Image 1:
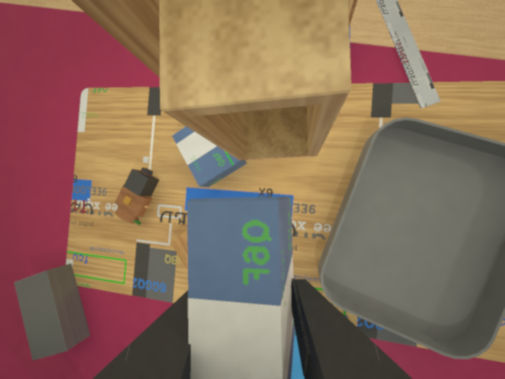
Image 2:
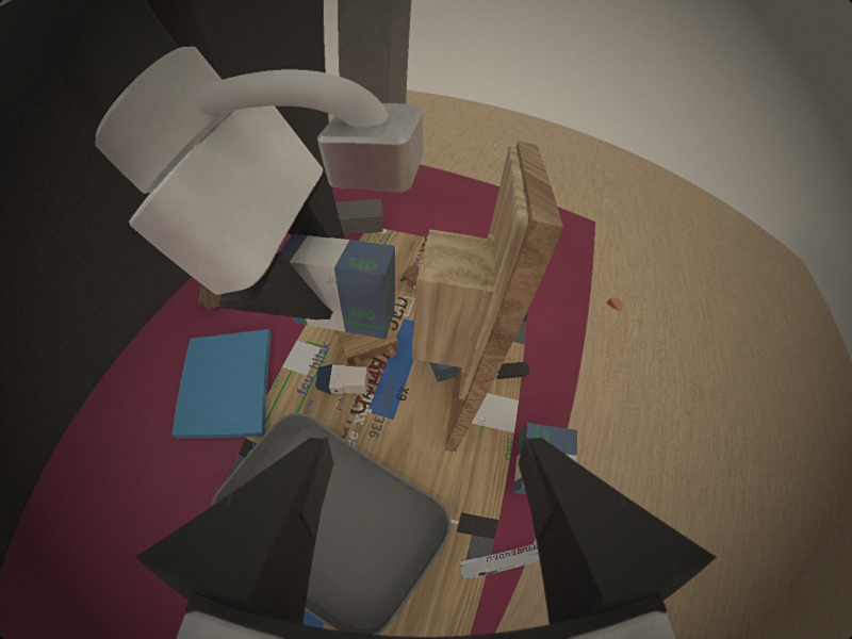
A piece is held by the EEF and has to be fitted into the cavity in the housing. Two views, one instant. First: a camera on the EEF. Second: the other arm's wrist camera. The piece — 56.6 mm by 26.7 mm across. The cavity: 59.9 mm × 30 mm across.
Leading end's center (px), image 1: [253, 197]
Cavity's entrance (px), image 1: [268, 142]
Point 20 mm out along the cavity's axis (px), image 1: [269, 198]
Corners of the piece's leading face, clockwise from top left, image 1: [191, 198], [275, 196], [289, 196], [241, 197]
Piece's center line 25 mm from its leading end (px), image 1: [254, 260]
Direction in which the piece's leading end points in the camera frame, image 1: [-0.02, -1.00, 0.04]
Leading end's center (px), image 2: [390, 295]
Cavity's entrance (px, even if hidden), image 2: [419, 298]
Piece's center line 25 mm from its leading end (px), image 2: [352, 289]
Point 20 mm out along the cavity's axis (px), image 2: [386, 292]
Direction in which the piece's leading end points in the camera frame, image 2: [0.99, 0.17, -0.05]
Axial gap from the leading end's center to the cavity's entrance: 19.4 mm
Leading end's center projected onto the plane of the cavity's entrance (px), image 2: [421, 300]
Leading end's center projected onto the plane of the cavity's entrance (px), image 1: [251, 149]

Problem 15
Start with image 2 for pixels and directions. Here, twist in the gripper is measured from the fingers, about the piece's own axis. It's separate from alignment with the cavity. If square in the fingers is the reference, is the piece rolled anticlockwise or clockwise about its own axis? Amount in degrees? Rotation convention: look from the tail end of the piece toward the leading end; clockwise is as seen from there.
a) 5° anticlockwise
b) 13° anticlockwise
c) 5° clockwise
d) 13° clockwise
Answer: b

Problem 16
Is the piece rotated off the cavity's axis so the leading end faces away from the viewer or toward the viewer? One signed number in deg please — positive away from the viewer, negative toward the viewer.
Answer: 0

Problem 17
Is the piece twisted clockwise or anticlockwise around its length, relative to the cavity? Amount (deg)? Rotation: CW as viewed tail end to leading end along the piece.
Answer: 2° anticlockwise

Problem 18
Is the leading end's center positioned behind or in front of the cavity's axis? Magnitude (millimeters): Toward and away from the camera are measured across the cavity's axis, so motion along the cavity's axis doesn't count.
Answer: 13.1 mm behind

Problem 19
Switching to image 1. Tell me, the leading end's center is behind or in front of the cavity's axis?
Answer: Behind

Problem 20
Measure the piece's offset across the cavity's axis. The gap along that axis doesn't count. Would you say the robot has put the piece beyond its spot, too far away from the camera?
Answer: Yes
